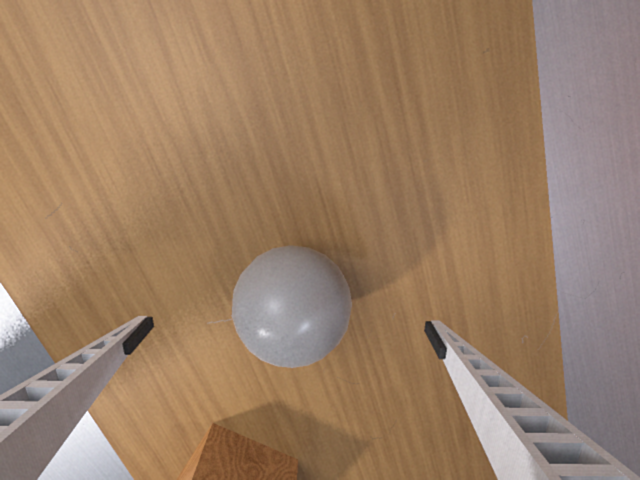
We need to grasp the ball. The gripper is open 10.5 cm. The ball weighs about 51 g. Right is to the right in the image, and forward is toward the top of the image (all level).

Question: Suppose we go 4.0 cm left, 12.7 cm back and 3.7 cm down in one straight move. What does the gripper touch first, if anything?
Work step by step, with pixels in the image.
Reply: Path of the gripper's tip: [289, 323] to [236, 467]
Height above the table: 5.2 cm to 1.4 cm
Nothing is in the way.
Answer: Nothing
